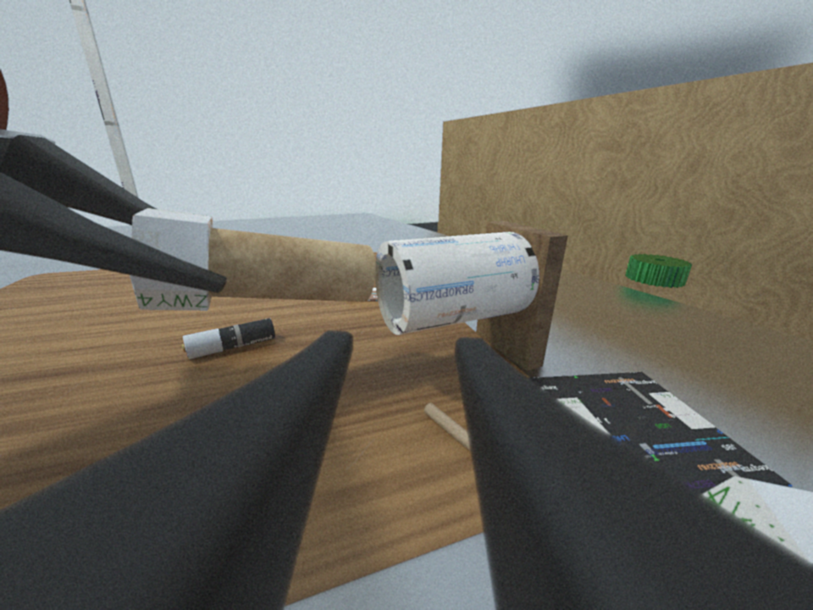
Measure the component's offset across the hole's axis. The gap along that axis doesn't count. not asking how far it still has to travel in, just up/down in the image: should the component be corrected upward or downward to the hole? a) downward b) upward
a
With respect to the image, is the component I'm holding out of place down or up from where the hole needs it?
up
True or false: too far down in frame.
False
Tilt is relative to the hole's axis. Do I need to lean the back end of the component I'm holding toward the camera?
No.
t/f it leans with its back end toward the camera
true
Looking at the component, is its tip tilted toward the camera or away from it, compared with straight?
away
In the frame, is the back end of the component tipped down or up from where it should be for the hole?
up
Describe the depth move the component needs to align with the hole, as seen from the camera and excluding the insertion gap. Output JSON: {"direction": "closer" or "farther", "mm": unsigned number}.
{"direction": "closer", "mm": 18.8}
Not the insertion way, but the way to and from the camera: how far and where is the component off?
18.8 mm too far from the camera
